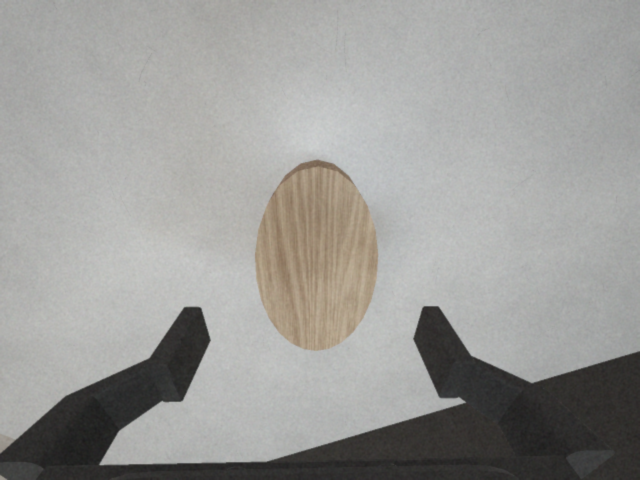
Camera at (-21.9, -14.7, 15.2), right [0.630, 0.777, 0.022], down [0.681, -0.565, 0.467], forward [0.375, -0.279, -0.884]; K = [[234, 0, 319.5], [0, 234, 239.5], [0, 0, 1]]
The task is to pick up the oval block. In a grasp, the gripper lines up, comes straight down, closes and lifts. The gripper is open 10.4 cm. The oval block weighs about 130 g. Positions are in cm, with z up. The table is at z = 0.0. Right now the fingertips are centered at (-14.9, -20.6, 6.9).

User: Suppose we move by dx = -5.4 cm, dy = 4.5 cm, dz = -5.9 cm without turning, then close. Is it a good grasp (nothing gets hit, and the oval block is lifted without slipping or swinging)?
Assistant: No.

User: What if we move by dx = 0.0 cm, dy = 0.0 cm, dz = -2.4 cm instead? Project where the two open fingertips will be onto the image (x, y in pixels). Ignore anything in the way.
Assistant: (223, 292) and (401, 291)

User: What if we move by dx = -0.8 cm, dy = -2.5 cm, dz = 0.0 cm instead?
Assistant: (162, 338) and (366, 337)

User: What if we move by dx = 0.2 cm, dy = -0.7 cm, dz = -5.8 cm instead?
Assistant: (236, 266) and (379, 267)

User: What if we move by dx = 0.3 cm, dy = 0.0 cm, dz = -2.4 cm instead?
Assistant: (227, 295) and (403, 294)
